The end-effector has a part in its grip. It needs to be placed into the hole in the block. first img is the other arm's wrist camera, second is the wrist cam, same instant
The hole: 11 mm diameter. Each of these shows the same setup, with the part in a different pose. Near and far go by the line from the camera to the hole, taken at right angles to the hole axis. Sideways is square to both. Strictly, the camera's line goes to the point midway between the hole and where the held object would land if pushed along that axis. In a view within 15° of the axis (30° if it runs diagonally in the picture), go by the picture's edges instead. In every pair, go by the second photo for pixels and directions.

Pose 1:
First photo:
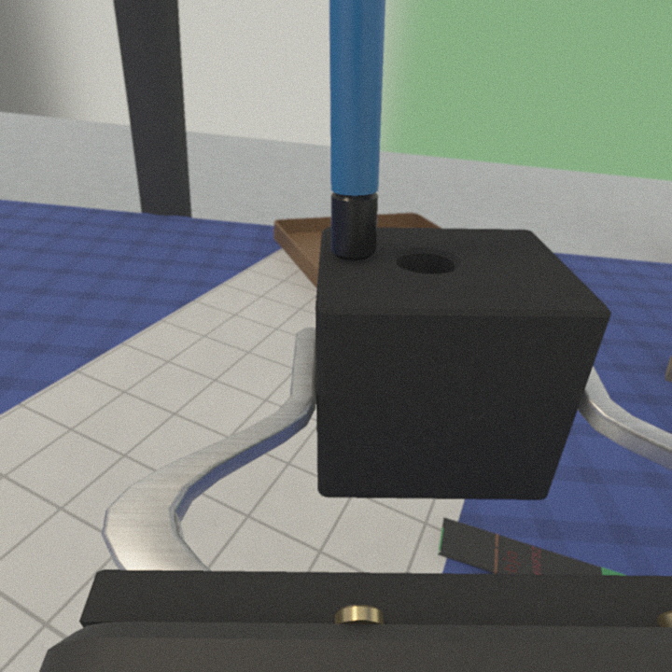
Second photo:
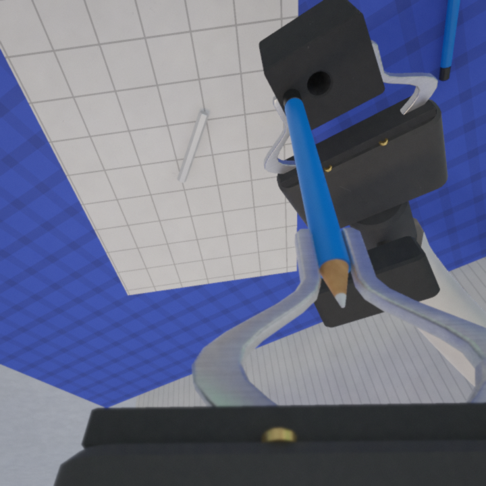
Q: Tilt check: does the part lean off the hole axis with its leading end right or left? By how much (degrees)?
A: 1° right
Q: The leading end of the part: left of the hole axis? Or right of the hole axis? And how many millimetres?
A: 13.5 mm left
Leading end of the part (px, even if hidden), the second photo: [291, 96]
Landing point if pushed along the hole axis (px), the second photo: [291, 96]

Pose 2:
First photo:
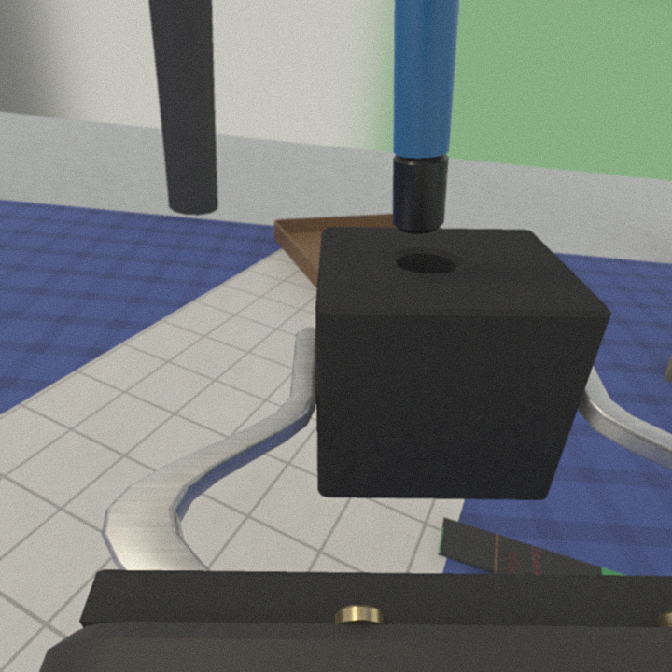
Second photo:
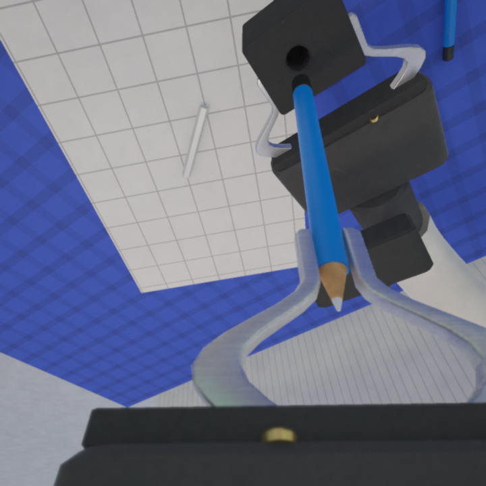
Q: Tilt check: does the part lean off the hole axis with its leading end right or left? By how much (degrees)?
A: 3° right
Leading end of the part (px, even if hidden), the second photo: [300, 82]
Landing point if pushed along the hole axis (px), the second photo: [298, 75]
